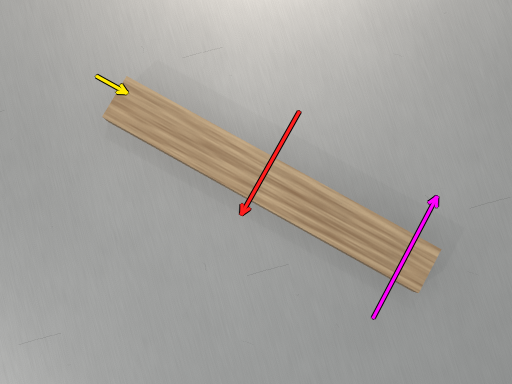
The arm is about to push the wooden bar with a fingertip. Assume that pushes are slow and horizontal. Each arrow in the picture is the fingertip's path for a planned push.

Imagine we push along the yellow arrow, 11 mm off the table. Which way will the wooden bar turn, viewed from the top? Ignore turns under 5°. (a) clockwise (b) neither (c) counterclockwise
b

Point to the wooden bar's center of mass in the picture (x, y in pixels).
(269, 183)
